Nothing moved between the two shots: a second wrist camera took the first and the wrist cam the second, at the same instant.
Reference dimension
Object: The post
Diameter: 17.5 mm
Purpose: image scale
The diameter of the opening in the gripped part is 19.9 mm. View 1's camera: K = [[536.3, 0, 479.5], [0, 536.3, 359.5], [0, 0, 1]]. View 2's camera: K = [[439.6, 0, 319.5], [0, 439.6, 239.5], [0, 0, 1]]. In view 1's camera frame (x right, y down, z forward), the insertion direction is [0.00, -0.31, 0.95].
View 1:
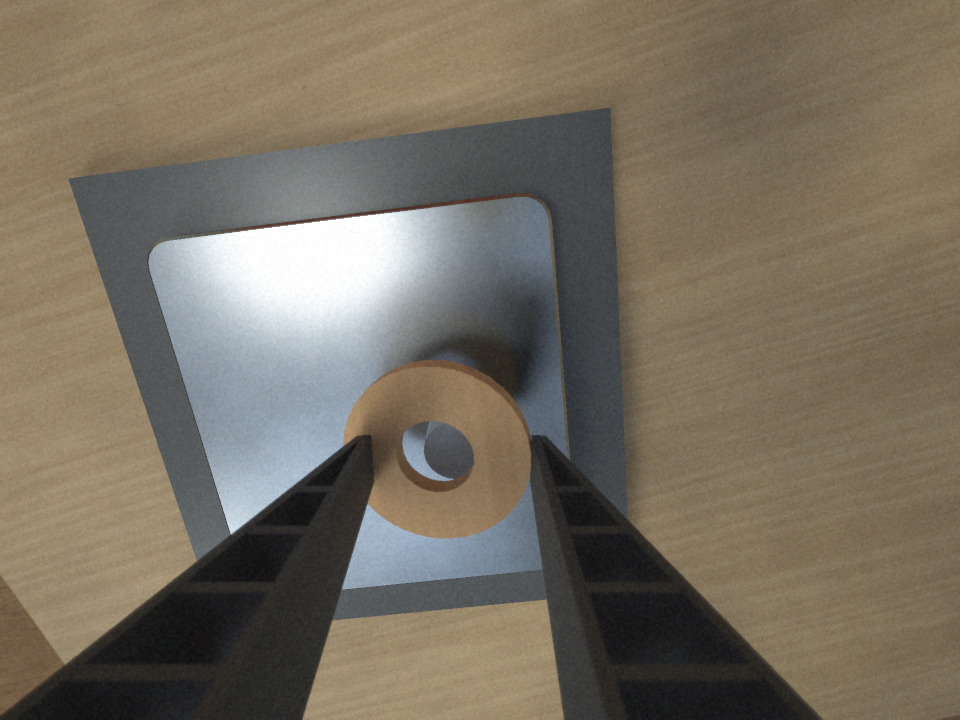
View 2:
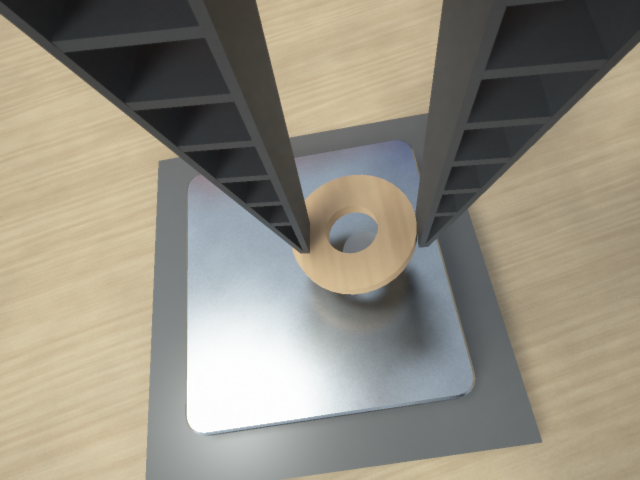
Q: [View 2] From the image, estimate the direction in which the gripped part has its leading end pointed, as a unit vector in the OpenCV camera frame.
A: [0.24, 0.41, 0.88]

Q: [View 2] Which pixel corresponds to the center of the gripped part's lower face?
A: (354, 235)

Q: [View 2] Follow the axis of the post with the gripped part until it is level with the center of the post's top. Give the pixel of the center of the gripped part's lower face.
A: (354, 241)

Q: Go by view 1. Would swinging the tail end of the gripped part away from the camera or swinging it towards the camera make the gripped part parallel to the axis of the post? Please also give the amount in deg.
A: Towards, 1°

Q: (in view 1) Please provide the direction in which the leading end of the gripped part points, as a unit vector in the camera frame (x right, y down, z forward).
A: [0.13, -0.31, 0.94]

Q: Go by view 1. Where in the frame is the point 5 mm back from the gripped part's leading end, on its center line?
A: (435, 456)

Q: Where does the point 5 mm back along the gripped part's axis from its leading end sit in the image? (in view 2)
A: (351, 229)

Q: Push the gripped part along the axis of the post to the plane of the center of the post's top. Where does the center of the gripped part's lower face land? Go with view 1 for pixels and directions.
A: (441, 436)

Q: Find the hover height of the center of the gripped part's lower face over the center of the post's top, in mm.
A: 6.2 mm

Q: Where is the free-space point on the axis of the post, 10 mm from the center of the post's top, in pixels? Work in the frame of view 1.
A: (453, 469)

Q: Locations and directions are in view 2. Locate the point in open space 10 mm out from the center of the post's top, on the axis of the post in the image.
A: (364, 240)

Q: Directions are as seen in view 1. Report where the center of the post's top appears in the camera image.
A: (455, 450)

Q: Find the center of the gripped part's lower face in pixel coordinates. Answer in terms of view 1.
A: (439, 447)

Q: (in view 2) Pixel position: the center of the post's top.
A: (365, 251)

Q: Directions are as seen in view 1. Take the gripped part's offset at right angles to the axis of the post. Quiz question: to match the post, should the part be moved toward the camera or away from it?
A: Away from it

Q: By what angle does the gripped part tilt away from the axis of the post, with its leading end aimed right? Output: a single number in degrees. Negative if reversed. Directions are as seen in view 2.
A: +8

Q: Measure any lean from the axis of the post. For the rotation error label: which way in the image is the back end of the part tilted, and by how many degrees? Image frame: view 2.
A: Left, 8°
